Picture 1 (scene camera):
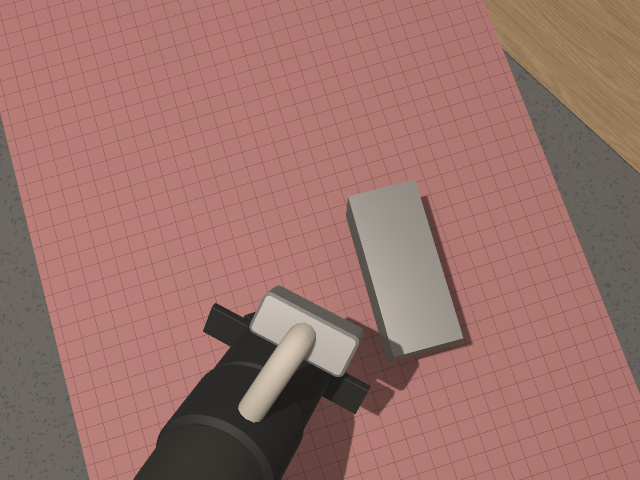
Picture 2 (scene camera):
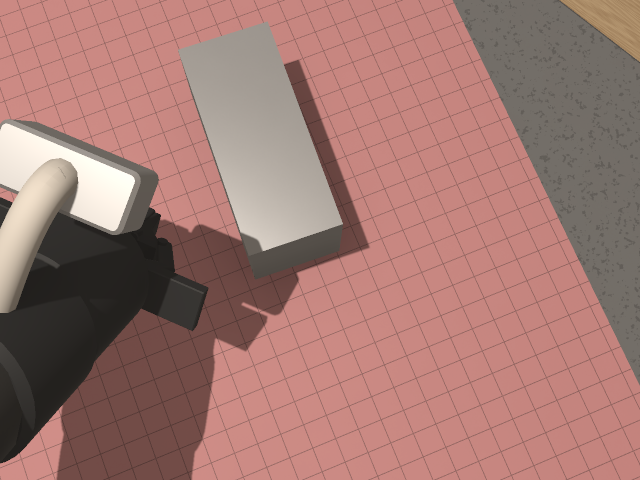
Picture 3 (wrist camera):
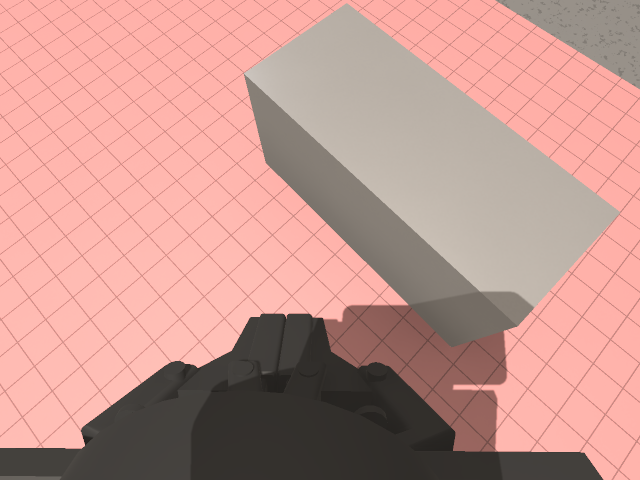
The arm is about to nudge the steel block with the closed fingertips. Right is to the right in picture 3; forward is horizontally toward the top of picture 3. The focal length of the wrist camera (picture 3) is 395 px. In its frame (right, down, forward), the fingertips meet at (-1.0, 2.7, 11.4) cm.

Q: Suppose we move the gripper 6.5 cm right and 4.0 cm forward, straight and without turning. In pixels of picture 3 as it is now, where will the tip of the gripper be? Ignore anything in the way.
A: (491, 208)

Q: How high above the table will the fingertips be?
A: 3.8 cm

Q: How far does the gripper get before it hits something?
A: About 3.3 cm

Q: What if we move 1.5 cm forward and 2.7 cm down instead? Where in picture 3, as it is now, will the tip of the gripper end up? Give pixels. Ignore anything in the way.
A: (294, 300)

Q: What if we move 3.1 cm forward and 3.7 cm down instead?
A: (296, 267)

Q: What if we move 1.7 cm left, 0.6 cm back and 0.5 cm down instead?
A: (230, 355)
